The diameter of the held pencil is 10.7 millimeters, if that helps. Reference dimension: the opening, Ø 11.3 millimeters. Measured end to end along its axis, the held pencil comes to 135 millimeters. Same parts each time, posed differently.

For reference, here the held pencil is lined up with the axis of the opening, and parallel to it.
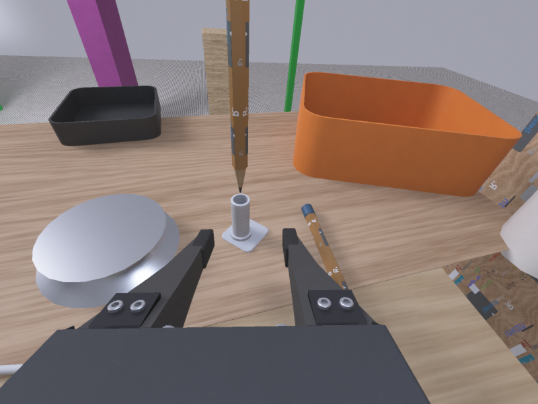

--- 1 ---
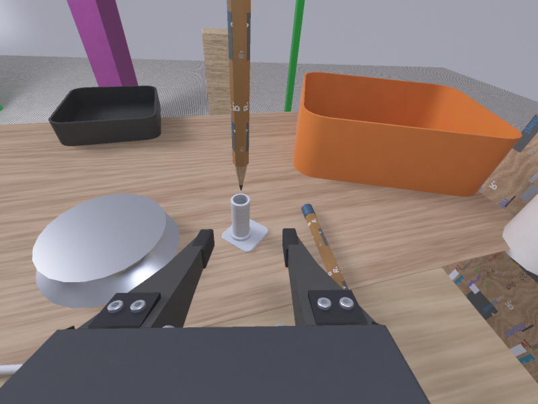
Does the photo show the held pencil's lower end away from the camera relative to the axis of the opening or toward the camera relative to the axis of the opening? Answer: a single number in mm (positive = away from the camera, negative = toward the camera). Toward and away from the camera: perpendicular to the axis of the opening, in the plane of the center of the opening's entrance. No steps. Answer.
-1.9
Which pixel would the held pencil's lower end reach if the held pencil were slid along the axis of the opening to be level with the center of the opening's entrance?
(241, 200)
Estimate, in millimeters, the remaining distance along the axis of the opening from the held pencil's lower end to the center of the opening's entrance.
10.6 mm

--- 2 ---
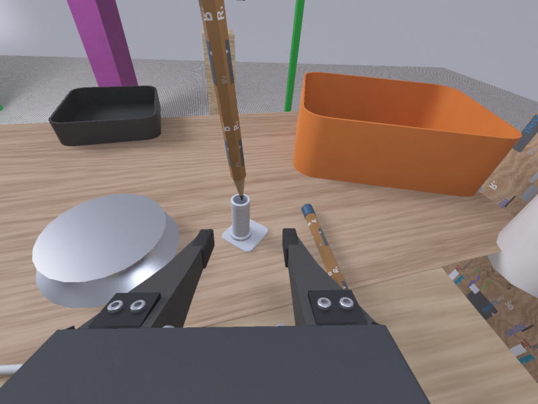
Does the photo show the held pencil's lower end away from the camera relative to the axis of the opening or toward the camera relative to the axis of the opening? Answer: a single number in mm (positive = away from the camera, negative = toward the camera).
-2.1
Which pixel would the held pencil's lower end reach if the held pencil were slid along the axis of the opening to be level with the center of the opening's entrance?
(242, 201)
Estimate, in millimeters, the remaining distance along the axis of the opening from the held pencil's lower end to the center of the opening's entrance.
1.1 mm

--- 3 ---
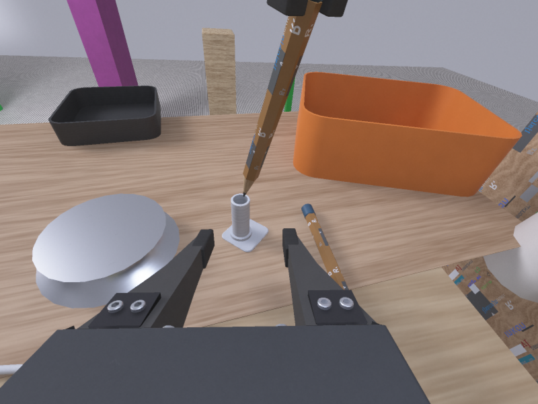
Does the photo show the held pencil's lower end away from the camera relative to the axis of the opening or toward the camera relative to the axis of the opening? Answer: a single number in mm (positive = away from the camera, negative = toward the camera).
-1.1
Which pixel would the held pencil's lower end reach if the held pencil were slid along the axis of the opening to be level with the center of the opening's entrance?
(243, 200)
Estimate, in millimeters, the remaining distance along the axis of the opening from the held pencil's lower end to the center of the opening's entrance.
4.1 mm

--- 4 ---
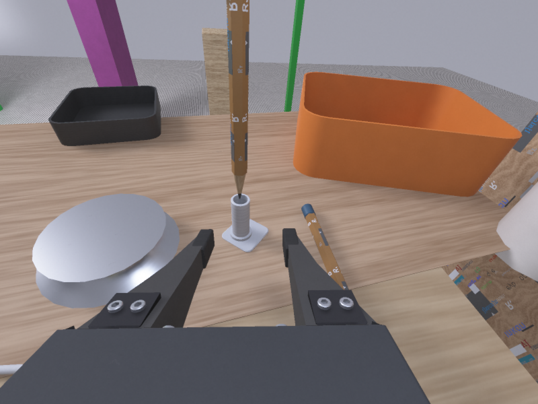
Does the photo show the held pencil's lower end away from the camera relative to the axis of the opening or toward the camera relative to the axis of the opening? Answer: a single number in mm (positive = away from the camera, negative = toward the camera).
-2.6
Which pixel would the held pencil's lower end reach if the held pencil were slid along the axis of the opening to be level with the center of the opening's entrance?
(239, 201)
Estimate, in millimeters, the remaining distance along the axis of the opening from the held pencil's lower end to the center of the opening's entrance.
3.0 mm

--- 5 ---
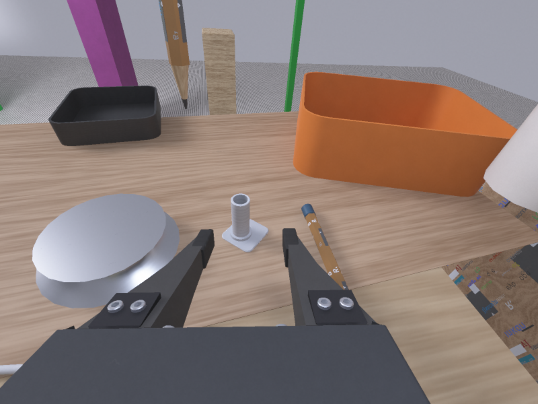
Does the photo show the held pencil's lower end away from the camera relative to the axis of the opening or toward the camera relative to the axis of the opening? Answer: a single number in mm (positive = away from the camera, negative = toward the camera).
8.0
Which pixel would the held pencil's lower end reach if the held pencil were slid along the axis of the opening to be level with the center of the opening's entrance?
(199, 195)
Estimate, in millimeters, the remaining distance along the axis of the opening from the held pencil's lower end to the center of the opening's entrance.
66.1 mm

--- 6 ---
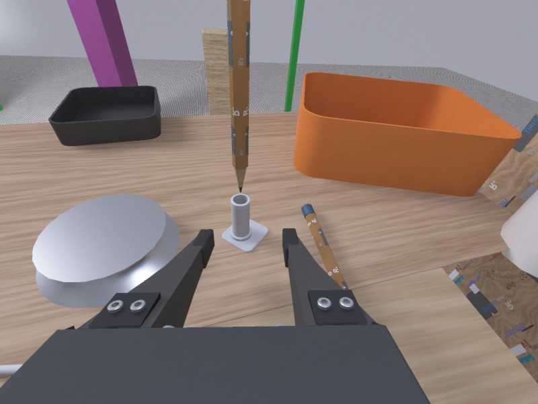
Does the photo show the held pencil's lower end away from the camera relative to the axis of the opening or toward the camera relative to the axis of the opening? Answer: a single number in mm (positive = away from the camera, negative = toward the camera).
0.2
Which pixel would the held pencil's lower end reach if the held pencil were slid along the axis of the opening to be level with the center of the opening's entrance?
(240, 199)
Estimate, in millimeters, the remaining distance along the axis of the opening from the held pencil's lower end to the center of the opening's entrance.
7.0 mm
